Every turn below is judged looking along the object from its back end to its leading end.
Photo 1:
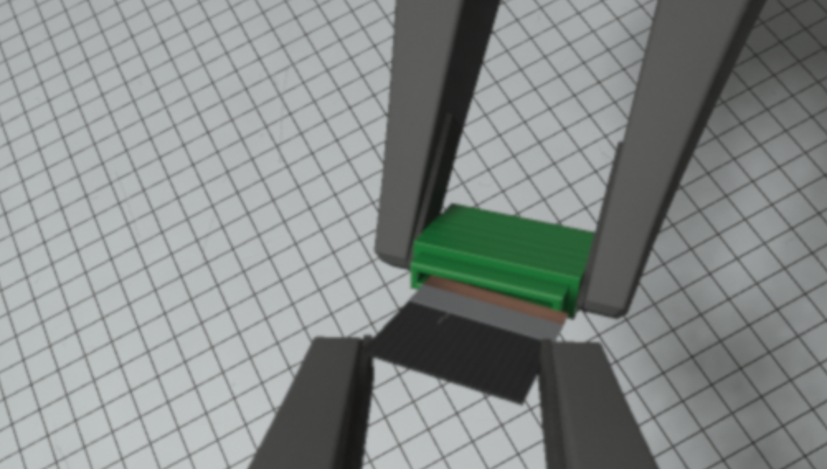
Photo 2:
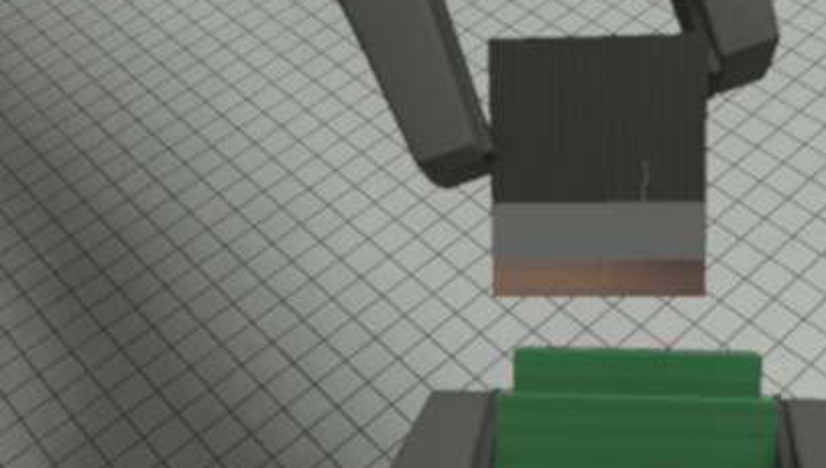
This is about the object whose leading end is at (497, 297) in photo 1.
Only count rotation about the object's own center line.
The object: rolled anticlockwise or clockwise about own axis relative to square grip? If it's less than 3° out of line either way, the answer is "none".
Clockwise
